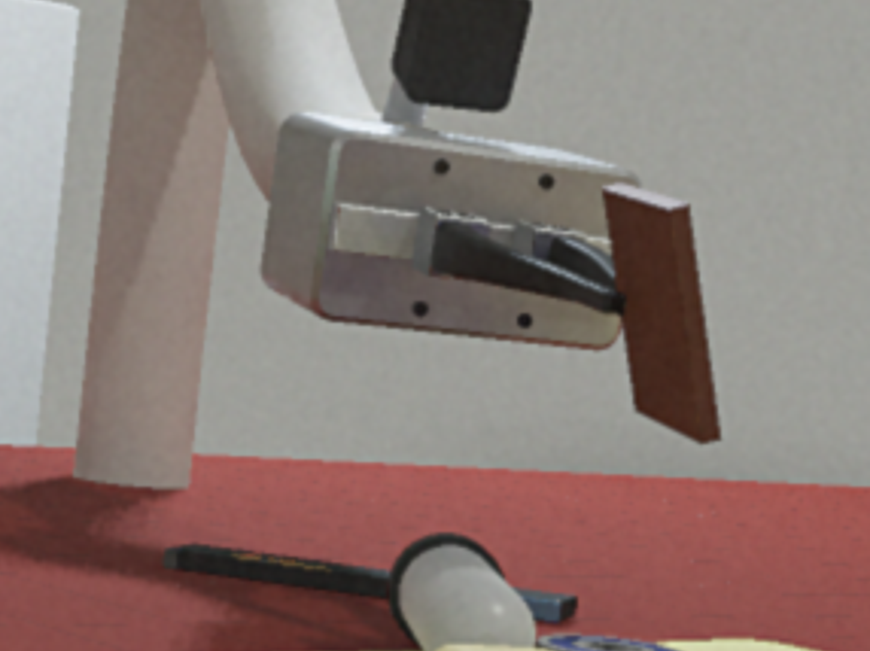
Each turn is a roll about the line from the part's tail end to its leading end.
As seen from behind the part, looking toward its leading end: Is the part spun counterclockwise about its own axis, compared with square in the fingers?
no

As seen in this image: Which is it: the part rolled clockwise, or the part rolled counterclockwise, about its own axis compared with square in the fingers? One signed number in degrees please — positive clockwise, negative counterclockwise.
-19

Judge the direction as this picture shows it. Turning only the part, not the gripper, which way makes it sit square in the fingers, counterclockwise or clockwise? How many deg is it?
clockwise, 19°
